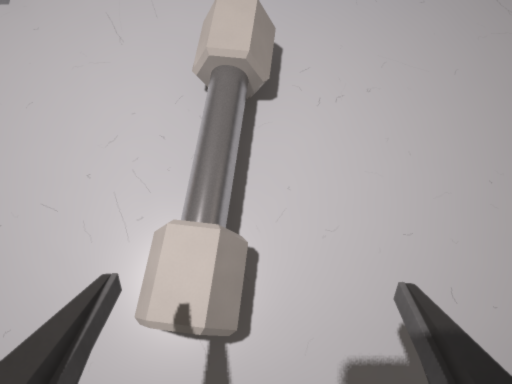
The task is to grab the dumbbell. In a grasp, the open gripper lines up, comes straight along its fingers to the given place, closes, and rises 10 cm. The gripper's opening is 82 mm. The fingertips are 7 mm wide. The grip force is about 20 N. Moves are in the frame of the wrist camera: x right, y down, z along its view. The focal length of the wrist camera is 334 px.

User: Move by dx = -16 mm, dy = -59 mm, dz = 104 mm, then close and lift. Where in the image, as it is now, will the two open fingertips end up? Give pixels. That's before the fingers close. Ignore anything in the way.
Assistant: [162, 139] and [297, 142]

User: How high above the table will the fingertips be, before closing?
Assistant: 14 mm

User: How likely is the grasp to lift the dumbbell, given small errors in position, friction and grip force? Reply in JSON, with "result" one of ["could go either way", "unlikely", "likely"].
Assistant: {"result": "likely"}
